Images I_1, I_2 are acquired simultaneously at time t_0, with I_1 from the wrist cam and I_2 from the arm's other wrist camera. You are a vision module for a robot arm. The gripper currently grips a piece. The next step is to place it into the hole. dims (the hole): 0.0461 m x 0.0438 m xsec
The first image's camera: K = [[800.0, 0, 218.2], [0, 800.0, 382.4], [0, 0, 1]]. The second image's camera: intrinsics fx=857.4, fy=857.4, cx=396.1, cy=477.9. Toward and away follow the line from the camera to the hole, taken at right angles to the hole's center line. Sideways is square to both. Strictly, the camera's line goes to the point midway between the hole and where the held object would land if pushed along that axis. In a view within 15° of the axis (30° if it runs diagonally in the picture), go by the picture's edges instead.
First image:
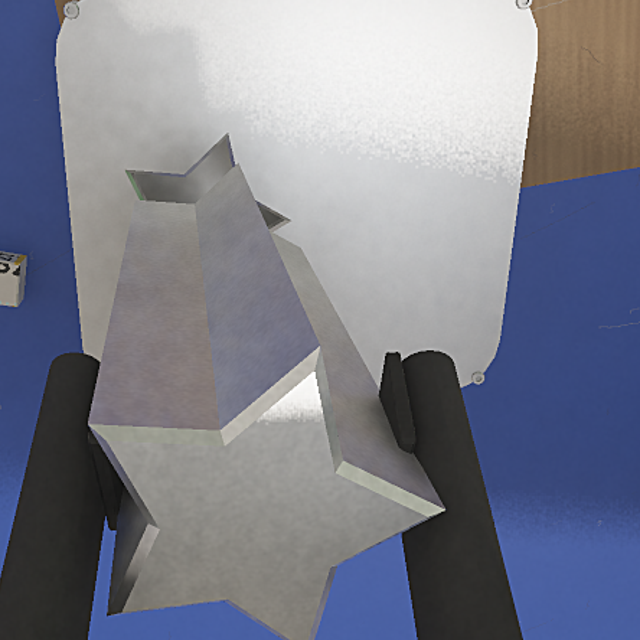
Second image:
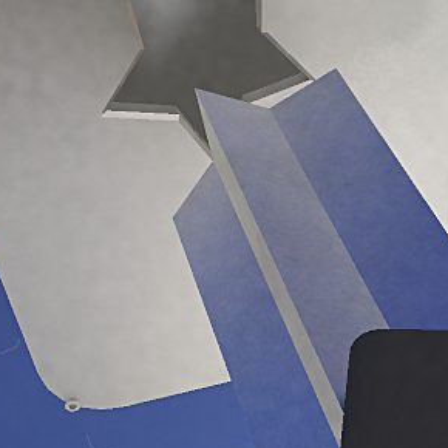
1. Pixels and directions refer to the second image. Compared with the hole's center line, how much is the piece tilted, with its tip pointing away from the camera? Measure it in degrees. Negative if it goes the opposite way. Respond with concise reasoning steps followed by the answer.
If it were straight, the piece would be seen about 31° from end-on
It's seen about 34° from end-on
Its tail end leans 34 - 31 = 3° away from the camera, so its tip points towards the camera
=> -3
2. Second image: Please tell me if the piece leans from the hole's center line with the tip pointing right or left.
right
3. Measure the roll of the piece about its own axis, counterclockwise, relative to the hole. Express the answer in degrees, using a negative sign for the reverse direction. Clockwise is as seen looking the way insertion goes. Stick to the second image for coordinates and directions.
0
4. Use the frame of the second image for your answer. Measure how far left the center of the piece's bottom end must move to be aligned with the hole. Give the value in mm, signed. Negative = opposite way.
1.1
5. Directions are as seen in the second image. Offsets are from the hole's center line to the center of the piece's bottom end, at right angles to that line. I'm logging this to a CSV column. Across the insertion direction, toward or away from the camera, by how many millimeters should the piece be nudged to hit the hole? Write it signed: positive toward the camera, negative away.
3.8
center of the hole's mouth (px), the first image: [201, 222]
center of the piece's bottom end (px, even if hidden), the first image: [211, 249]
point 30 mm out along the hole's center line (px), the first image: [199, 248]
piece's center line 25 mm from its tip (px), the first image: [216, 280]
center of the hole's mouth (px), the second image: [207, 62]
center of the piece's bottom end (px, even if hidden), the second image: [272, 164]
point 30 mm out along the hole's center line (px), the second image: [243, 125]
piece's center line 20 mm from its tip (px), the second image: [302, 224]
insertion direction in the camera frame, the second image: [-0.37, -0.71, 0.61]
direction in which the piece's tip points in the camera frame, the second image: [-0.35, -0.74, 0.57]
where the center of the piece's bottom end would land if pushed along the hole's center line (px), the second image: [220, 75]
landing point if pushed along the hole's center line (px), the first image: [211, 213]
